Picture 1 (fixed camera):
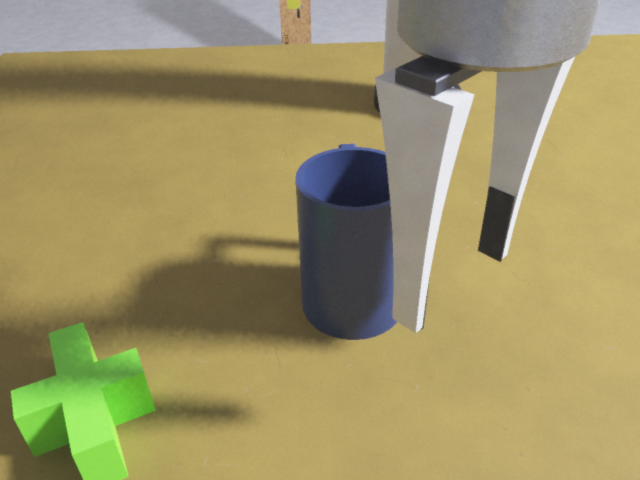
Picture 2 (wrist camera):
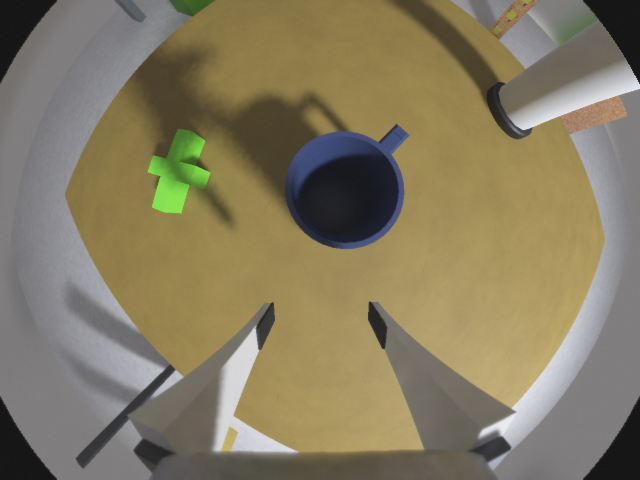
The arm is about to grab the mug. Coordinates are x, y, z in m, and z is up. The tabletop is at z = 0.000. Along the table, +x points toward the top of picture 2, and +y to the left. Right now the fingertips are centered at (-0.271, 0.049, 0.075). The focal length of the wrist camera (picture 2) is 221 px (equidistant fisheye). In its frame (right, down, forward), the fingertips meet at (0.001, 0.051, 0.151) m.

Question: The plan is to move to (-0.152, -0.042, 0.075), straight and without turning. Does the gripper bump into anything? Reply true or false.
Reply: true

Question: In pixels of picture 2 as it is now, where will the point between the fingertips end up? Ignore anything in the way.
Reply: (441, 151)

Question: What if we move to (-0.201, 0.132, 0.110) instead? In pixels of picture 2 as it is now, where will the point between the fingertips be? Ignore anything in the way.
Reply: (180, 212)

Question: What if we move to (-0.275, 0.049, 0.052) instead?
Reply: (321, 306)
